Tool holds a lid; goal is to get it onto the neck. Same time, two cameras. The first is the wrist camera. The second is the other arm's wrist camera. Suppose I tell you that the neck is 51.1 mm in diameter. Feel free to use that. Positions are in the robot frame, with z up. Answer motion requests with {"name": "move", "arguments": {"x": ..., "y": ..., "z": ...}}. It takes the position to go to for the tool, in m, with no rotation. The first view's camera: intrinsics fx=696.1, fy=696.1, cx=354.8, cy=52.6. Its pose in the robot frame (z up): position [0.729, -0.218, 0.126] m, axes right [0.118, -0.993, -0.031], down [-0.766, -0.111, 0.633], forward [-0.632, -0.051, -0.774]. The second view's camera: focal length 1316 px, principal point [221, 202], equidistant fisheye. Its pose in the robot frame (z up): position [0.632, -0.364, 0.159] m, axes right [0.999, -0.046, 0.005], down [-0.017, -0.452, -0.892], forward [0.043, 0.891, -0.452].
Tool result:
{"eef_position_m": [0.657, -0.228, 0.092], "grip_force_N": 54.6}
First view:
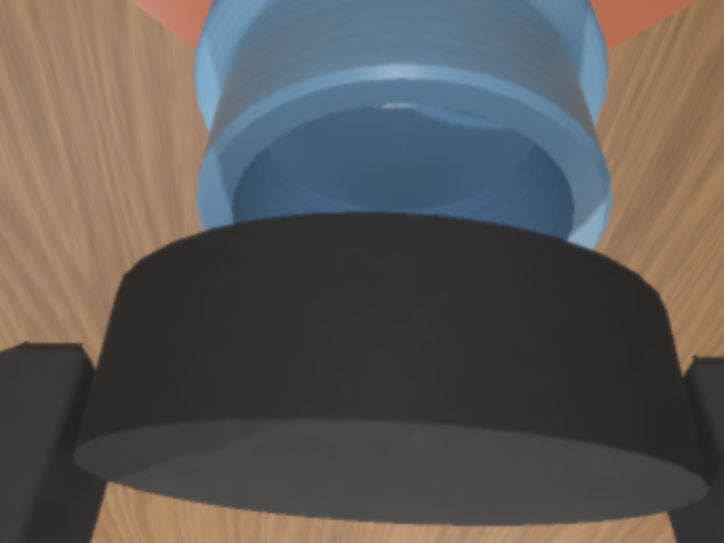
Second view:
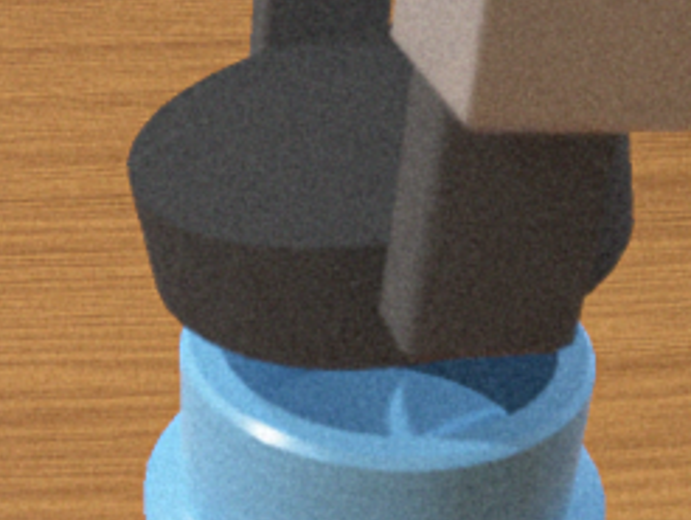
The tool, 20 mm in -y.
{"name": "move", "arguments": {"x": 0.657, "y": -0.248, "z": 0.092}}
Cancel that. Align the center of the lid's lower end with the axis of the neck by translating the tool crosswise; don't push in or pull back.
{"name": "move", "arguments": {"x": 0.657, "y": -0.230, "z": 0.092}}
